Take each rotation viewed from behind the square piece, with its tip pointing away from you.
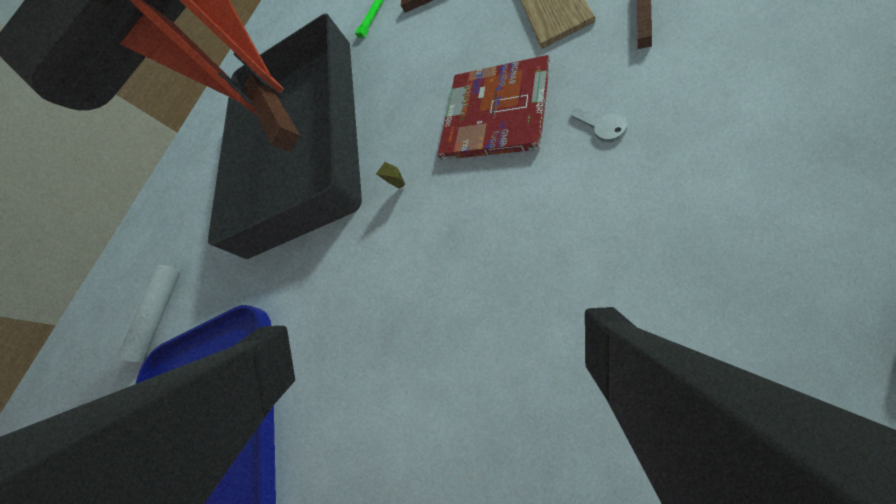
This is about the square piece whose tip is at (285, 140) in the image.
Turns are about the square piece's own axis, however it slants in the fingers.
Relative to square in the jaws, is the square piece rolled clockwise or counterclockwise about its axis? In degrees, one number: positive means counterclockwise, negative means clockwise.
-15
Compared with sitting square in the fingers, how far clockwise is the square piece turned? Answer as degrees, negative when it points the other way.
15
